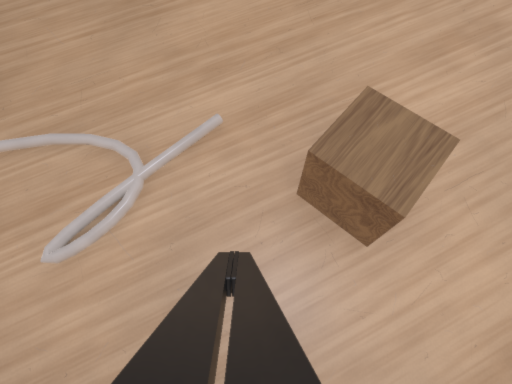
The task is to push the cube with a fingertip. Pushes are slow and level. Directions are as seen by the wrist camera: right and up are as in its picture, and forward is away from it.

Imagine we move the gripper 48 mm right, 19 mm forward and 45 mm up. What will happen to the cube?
It slides, and turns clockwise by about 20° (seen from above).

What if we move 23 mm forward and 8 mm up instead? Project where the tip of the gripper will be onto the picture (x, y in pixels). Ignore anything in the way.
(238, 232)

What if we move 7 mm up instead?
(234, 242)
